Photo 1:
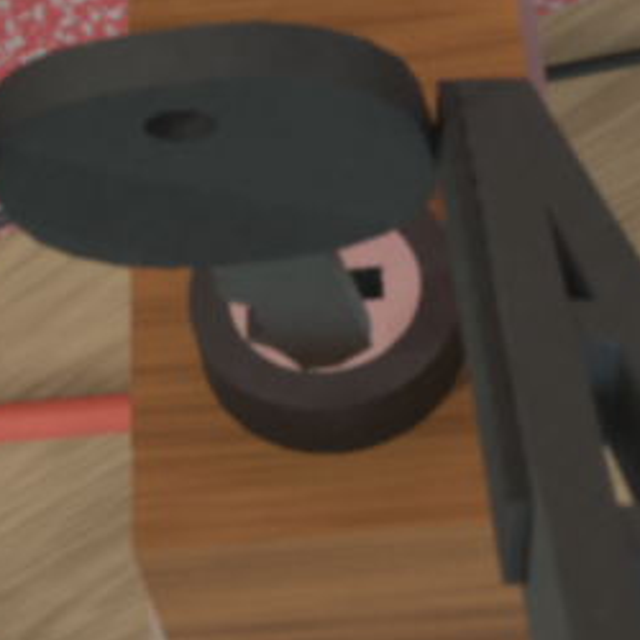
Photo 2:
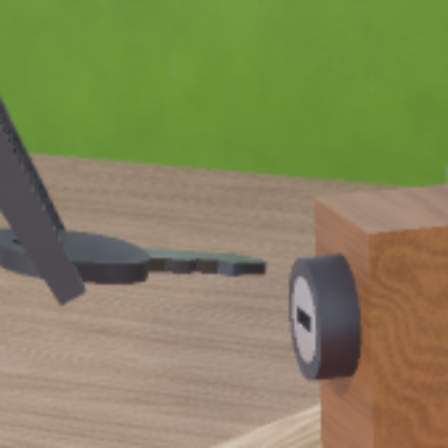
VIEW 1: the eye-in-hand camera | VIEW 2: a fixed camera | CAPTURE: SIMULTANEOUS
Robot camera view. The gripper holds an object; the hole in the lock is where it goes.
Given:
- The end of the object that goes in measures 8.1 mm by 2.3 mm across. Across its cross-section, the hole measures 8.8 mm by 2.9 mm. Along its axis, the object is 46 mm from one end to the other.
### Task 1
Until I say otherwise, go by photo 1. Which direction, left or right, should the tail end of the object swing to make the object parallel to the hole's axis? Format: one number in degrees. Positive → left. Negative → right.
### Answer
-6

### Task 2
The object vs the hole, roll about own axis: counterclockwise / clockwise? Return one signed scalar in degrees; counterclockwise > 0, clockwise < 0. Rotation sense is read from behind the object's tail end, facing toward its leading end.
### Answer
-1

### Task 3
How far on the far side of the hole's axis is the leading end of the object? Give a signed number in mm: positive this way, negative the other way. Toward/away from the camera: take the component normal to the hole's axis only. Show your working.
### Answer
Photo 1: leading end at (320, 353), hole at (324, 288)
Photo 2: leading end at (263, 267), hole at (304, 319)
Let g be the gap along the axis, d the offset away from photo 1's camera, and s the offset to the right in photo 1
s ≈ -1.2 mm
In photo 1 it looks -4.4 mm out along the axis: 0.53 g + 0.85 d + 0.01 s = -4.4
In photo 2 it looks 5.9 mm out along the axis: 0.97 g + 0.03 d + 0.25 s = 5.9
Solving: g = 6.7 mm, d = -9.3 mm
Final answer: -9.3

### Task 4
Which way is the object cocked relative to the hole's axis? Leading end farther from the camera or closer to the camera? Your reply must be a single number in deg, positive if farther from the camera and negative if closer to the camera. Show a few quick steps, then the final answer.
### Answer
Leading end at (320, 353)
30 mm back along its center line: (225, 180)
If it were straight, that would be at (268, 100)
The difference has a component of 64.9 px closer to the camera
At about 13.84 px/mm, that's 64.9 / 13.84 = 4.7 mm
Its tail end leans asin(4.7 / 30) = 9° that way, so its leading end points farther from the camera
Final answer: 9
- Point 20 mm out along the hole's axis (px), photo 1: (293, 132)
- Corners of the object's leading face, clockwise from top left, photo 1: (302, 339), (337, 335), (338, 367), (304, 370)
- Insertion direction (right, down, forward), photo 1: [0.14, 0.55, 0.82]
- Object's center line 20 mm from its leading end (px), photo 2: (148, 260)
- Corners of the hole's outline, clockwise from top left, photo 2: (297, 305), (311, 316), (311, 334), (297, 322)
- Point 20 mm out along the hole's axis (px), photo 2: (187, 331)
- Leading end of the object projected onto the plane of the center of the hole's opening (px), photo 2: (302, 263)
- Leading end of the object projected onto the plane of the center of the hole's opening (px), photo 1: (330, 400)

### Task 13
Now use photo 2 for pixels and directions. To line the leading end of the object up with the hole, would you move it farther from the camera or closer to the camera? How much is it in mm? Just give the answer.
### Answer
2.2 mm farther

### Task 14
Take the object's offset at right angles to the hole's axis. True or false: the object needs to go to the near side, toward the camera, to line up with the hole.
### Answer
False

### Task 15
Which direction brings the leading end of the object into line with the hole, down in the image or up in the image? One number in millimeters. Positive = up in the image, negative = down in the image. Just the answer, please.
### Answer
-9.1
